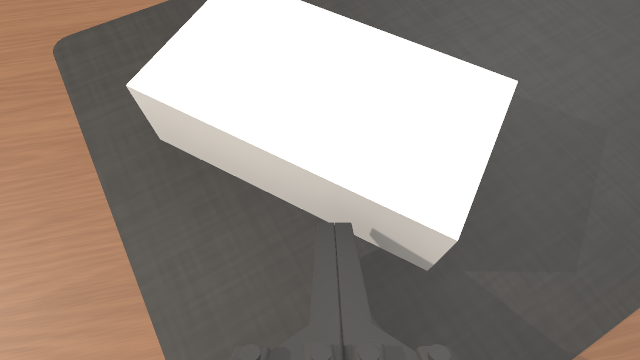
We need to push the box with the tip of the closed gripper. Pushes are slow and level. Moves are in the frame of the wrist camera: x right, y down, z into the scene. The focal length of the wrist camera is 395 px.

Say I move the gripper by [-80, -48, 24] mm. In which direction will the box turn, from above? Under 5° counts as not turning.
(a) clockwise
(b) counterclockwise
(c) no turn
c
